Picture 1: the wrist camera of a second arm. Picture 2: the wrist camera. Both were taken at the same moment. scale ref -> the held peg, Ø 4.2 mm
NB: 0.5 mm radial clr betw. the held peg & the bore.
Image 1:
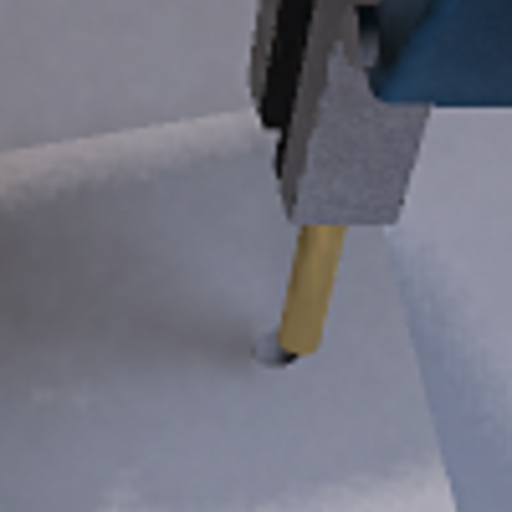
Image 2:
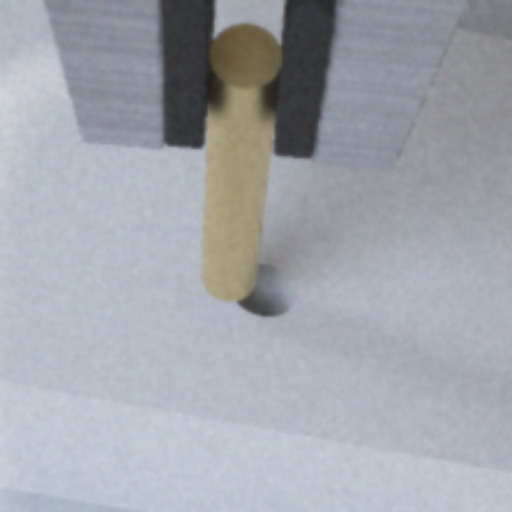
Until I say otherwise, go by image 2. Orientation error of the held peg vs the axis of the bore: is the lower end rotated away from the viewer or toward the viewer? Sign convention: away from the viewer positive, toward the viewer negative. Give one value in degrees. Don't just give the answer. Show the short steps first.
If it were straight, the held peg would be seen about 41° from end-on
It's seen about 24° from end-on
Its back end leans 41 - 24 = 17° toward the viewer, so its lower end points away from the viewer
Answer: +17

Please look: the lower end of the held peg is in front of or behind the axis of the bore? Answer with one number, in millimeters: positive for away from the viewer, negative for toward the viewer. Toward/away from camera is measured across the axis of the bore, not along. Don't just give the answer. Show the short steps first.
Image 2: lower end at (229, 275), bore at (264, 290)
Image 1: lower end at (298, 339), bore at (277, 348)
Let g be the gap along the axis, d the offset away from image 2's camera, and s the offset to the right in image 2
s ≈ -2.9 mm
In image 2 it looks 0.4 mm out along the axis: 0.66 g + 0.75 d + 0.01 s = 0.4
In image 1 it looks 2.2 mm across the axis (right is positive): -1.0 d + 0.08 s = 2.2
Solving: g = 3.4 mm, d = -2.4 mm
Answer: -2.4

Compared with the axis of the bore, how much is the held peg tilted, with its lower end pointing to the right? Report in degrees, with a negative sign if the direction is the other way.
+3
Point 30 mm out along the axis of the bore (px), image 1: (224, 103)
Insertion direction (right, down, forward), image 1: [0.02, 0.63, 0.77]
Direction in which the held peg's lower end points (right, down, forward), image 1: [-0.28, 0.60, 0.75]
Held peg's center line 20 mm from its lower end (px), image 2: (239, 143)
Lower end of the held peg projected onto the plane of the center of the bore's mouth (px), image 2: (222, 304)
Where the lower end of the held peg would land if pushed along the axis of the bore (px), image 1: (304, 364)

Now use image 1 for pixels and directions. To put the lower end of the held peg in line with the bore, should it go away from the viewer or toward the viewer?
Away

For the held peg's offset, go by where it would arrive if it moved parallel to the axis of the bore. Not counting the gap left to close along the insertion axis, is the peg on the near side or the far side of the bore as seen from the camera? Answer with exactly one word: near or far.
near
